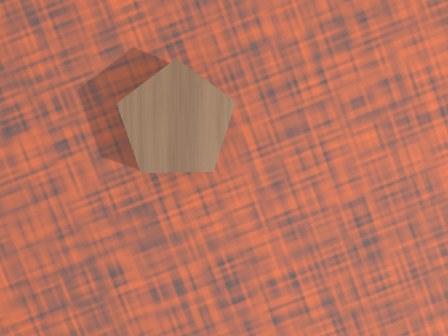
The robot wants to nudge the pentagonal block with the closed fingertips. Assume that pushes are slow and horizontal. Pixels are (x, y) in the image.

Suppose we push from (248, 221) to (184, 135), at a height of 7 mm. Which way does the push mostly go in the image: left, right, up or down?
up

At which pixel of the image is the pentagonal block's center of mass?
(174, 122)

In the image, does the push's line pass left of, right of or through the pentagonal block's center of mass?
Through it

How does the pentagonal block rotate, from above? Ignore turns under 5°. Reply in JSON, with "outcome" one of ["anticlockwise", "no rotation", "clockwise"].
{"outcome": "no rotation"}
